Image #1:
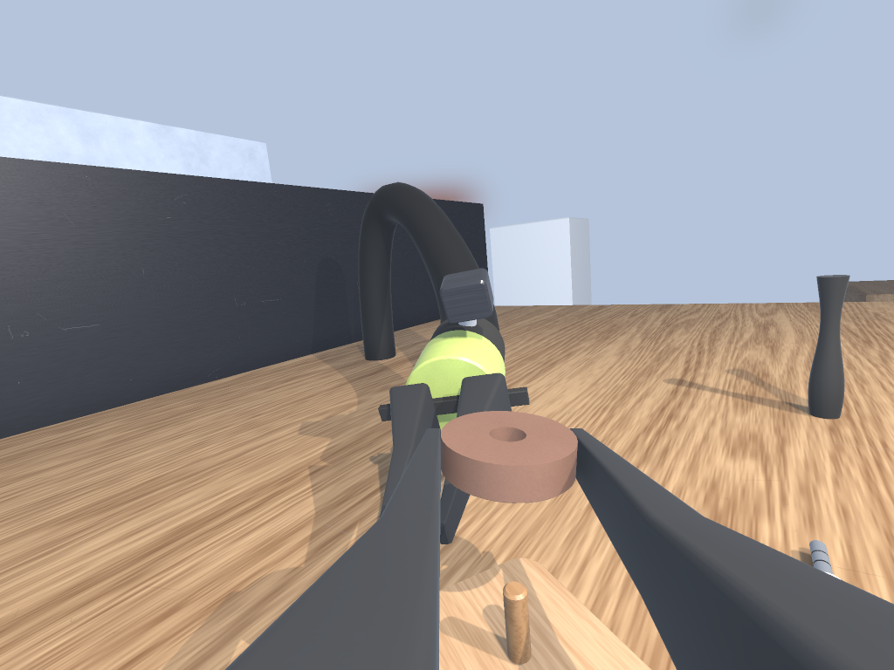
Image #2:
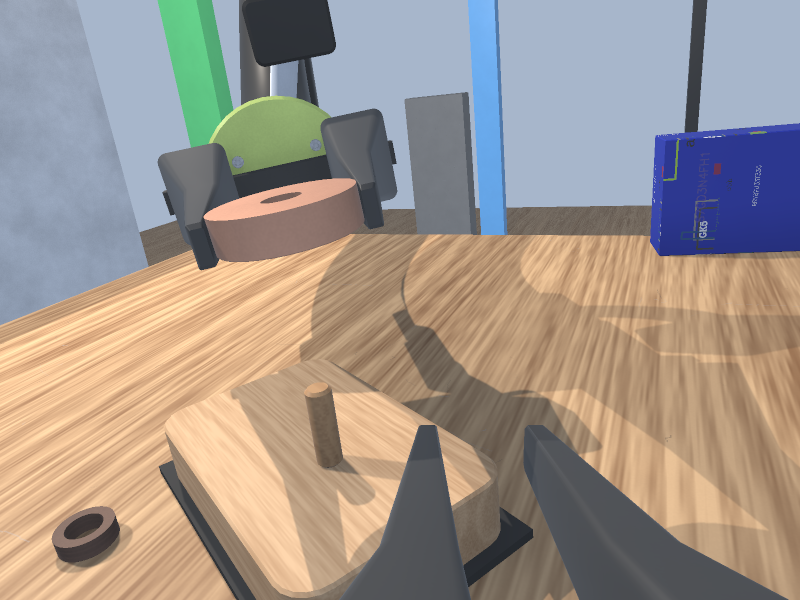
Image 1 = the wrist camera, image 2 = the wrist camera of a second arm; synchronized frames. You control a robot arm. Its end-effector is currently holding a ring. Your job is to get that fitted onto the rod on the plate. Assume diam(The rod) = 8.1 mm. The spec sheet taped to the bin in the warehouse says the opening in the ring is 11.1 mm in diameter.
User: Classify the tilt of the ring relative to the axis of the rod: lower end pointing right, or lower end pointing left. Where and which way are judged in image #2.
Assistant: right
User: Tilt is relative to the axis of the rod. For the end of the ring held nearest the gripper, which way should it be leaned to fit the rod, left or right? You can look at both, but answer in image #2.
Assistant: right
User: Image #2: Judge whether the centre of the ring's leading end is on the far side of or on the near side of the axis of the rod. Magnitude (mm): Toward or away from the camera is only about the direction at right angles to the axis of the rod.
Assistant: 3 mm to the far side
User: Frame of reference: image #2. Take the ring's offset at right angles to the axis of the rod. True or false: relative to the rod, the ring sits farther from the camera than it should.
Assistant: True
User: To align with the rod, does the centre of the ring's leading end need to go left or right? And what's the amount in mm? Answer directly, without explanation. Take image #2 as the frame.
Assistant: 0 mm
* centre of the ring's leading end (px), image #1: (506, 466)
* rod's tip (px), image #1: (514, 588)
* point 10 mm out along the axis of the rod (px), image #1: (512, 561)
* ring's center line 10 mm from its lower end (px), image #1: (507, 436)
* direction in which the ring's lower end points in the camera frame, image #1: [0.00, 0.99, 0.17]
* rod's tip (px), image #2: (317, 387)
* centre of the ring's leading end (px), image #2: (291, 236)
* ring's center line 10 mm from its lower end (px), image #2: (281, 200)
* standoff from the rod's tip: 45 mm
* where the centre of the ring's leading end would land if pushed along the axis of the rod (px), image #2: (317, 382)
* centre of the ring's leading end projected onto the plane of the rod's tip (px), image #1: (515, 595)
